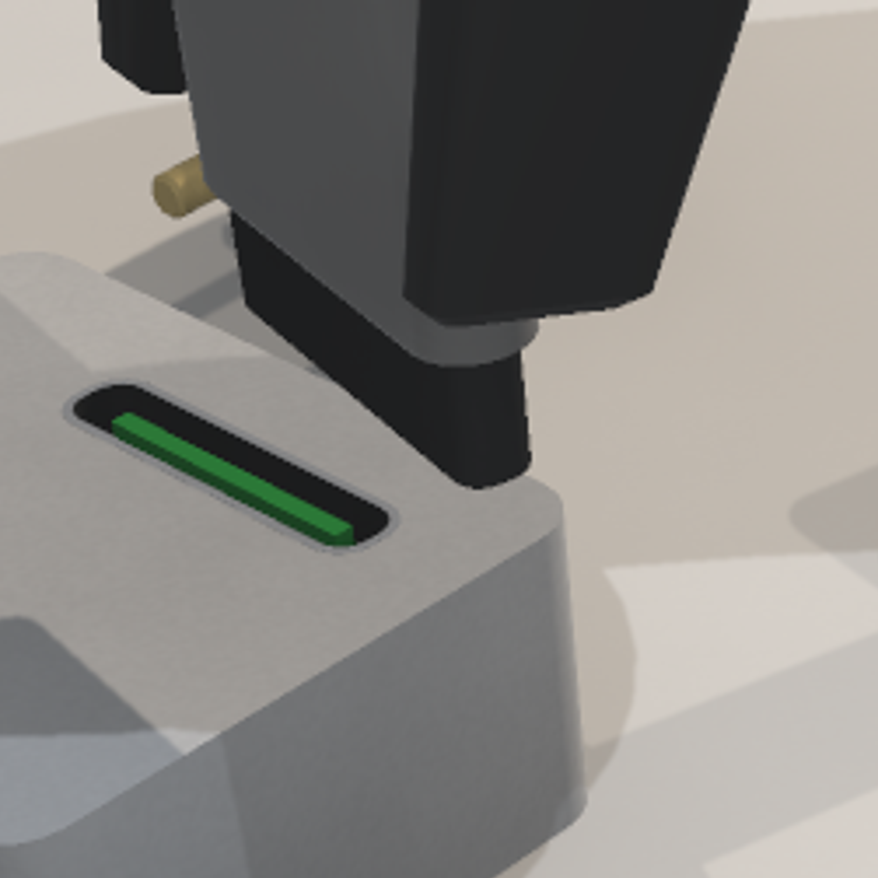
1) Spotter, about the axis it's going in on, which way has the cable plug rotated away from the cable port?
Clockwise
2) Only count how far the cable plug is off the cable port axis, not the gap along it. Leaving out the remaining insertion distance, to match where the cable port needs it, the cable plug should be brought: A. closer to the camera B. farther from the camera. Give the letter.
B
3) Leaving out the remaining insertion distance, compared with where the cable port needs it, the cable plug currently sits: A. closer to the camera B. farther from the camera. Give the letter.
A
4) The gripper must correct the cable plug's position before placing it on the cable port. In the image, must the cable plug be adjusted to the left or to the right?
To the left
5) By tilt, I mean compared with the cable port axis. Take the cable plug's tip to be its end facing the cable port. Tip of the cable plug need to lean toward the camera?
Yes
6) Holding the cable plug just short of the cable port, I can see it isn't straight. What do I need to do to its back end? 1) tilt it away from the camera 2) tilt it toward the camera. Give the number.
1
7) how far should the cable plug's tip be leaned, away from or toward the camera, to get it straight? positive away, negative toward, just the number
-2°
